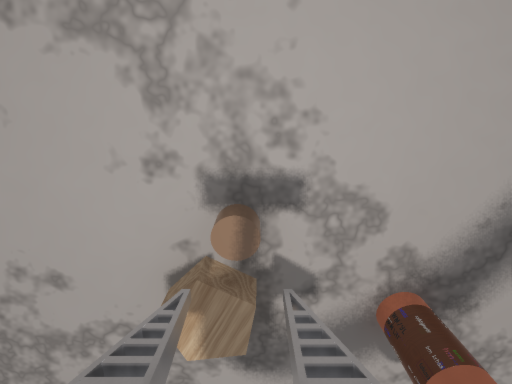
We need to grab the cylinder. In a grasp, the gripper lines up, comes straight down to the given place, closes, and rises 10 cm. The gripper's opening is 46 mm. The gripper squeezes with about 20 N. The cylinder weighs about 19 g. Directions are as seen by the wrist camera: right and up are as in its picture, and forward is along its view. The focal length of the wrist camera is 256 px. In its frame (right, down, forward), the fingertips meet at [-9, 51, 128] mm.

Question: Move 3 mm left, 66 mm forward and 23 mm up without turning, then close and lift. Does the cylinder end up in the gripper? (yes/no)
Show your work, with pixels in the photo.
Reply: Open fingertips: [208, 229] and [269, 229]
Their height above the table: 6 mm
Way in: clear.
The fingers overlap it by 17 mm from their tips.
Width at the pads: 34 mm
Once gripped, the pads press on it head-on.
Weight: about 19 g
Center of mass: [236, 231], 1 mm horizontally from the middle of where it's gripped
The pads can hold that.
Answer: yes
